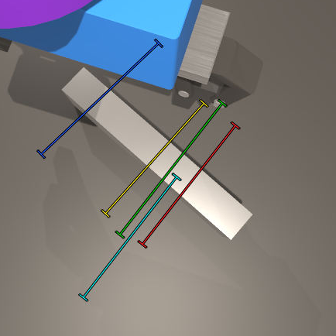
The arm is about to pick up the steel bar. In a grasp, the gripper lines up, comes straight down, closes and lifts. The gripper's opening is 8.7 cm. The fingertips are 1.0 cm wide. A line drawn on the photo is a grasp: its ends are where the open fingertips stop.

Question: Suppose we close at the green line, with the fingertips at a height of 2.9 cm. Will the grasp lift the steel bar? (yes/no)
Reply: no
